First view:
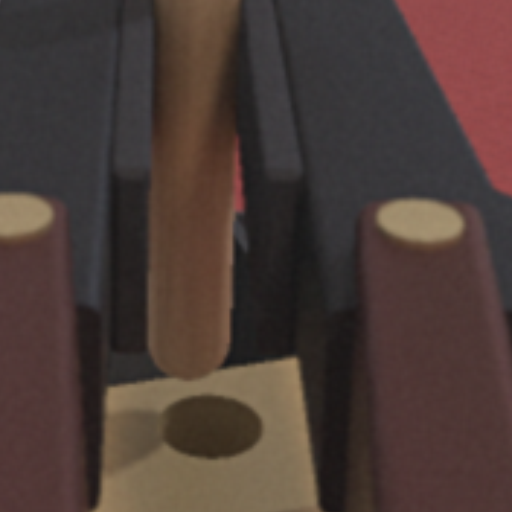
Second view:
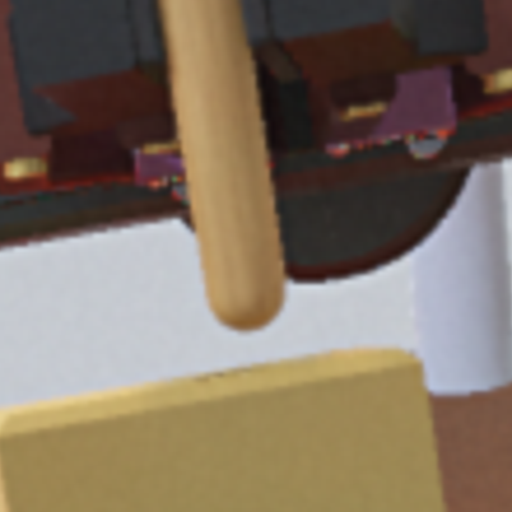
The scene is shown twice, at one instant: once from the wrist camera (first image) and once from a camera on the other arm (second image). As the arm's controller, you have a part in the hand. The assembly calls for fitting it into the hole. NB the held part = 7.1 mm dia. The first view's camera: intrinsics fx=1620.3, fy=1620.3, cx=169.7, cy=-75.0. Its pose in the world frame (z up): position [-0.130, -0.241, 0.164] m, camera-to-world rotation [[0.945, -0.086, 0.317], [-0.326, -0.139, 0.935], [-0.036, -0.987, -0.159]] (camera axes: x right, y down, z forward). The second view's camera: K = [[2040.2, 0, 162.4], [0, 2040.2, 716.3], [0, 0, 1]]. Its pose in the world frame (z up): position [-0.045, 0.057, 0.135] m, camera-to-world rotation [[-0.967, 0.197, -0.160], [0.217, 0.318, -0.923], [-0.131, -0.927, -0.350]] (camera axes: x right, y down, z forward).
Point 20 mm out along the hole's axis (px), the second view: (203, 140)
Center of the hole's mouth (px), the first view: (210, 425)
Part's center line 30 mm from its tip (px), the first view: (195, 53)
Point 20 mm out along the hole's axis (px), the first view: (216, 217)
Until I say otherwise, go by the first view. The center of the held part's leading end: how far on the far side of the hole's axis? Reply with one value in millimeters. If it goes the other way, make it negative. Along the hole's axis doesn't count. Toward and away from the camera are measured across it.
3
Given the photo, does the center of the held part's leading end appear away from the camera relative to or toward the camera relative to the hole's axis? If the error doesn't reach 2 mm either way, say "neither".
Away
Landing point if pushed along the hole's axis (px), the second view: (258, 369)
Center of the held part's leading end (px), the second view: (252, 331)
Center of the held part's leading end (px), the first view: (187, 373)
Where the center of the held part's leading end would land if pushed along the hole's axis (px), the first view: (187, 405)
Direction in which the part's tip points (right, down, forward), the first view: [-0.02, 0.95, 0.31]
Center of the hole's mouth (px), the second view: (239, 371)
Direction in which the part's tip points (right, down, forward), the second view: [0.16, 0.97, 0.20]
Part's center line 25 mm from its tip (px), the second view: (206, 33)
